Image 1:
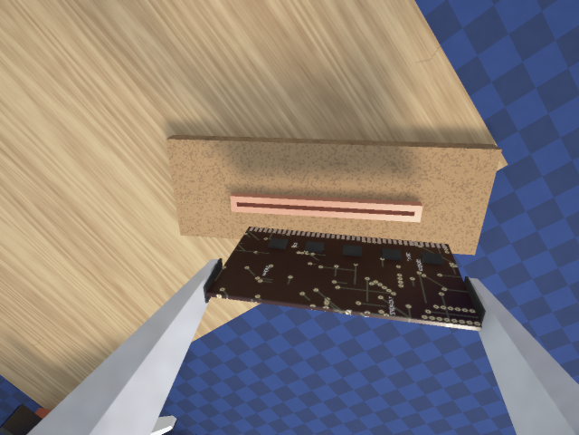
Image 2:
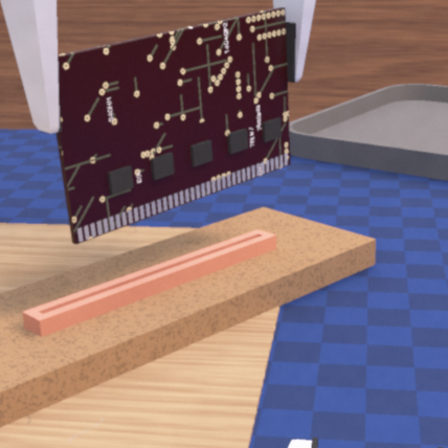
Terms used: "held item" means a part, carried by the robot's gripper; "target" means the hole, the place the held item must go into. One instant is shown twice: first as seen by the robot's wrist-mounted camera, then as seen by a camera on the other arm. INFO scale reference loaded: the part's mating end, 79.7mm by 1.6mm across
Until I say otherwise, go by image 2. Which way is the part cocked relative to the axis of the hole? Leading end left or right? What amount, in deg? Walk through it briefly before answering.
Leading end at [191, 200]
30 mm back along its center line: [182, 92]
If it were straight, that would be at [187, 91]
The difference has a component of 4.7 px left
At about 3.8 px/mm, that's 4.7 / 3.8 = 1.2 mm
Its back end leans asin(1.2 / 30) = 2° that way, so its leading end points right
Answer: right, 2°
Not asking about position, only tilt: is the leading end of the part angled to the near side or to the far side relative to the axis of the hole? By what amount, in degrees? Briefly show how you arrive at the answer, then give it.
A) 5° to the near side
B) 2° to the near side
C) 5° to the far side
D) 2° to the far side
If it were straight, the part would be seen about 73° from end-on
It's seen about 71° from end-on
Its back end leans 73 - 71 = 2° to the near side, so its leading end points to the far side
Answer: D
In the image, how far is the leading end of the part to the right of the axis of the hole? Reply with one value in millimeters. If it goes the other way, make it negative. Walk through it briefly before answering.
Leading end at [191, 200], hole at [161, 269]
Gap along the axis ≈ 18.7 mm
Pushed straight in, it lands at [194, 263]
Its miss has a component of 33.2 px right
Scale that way ≈ 3.54 px/mm
Offset = 33.2 / 3.54 = 9.4 mm
Answer: 9.4
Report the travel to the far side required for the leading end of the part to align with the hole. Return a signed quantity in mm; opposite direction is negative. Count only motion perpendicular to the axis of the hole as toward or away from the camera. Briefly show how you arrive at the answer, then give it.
Image 2: leading end at [191, 200], hole at [161, 269]
Image 1: leading end at [343, 236], hole at [322, 208]
Let g be the gap along the axis, d the offset away from image 2's camera, and s the offset to the right in image 2
s ≈ 9.4 mm
In image 2 it looks 18.7 mm out along the axis: 0.93 g + 0.37 d - 0.01 s = 18.7
In image 1 it looks 9.9 mm out along the axis: 0.41 g - 0.74 d + 0.53 s = 9.9
Solving: g = 18.7 mm, d = 3.7 mm
Answer: -3.7
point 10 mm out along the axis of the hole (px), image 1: [321, 218]
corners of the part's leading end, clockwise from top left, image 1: [253, 226], [443, 243], [442, 246], [253, 229]
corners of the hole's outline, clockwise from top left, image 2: [42, 310], [255, 234], [260, 236], [47, 312]
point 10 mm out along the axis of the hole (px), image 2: [159, 236]
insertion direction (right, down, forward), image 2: [0.01, 0.91, 0.41]
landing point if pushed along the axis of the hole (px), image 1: [343, 216]
